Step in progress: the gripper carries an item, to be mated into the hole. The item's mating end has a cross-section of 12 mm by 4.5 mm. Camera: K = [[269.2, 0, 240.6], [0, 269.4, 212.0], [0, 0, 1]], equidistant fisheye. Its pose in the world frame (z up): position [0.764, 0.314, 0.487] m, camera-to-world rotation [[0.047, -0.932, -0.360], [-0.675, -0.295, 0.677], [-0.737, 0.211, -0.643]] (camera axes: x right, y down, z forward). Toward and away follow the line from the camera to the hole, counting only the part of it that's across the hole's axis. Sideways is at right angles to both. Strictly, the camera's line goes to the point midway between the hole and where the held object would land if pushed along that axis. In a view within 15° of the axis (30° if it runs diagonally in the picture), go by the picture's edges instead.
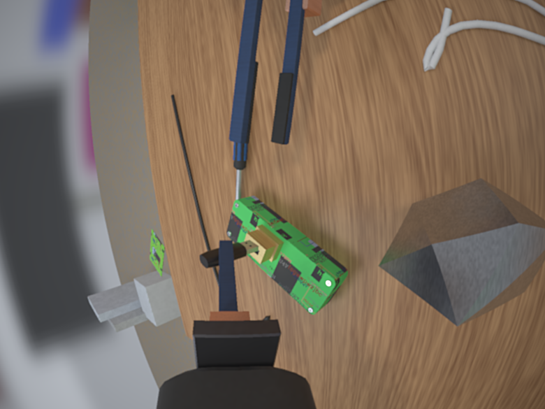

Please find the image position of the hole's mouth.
(253,248)
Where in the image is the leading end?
(254,245)
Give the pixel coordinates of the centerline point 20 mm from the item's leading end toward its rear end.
(233,251)
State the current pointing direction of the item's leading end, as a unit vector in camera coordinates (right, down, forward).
[0.81, -0.19, 0.55]
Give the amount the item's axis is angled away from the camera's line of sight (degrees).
56
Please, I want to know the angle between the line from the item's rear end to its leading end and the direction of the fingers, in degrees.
58
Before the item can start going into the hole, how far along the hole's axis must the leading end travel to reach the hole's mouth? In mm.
7.5 mm
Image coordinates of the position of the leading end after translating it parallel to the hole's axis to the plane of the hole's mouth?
(260,242)
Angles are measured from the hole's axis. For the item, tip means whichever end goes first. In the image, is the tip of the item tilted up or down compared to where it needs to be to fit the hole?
down
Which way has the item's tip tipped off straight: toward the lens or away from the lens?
Toward the lens, by 6°.
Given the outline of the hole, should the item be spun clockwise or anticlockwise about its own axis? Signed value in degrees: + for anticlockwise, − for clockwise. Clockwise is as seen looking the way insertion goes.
-15
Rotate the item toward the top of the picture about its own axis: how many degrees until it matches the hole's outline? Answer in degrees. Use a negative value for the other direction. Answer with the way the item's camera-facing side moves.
-15
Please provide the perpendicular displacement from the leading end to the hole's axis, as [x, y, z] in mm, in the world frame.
[-8.8, 7.2, 0.0]
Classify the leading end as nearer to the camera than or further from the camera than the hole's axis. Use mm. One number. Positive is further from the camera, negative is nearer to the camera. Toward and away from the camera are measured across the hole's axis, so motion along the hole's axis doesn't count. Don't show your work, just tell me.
-11.1
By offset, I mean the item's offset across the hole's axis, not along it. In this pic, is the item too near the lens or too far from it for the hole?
Too near
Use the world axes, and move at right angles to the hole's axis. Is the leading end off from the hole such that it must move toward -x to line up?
yes
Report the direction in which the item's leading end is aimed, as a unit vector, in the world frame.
[0.02, -0.11, -0.99]
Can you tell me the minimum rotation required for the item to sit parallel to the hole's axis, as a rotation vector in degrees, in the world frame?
[7, 1, 0]
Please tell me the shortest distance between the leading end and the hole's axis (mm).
11.4
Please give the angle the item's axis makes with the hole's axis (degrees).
7
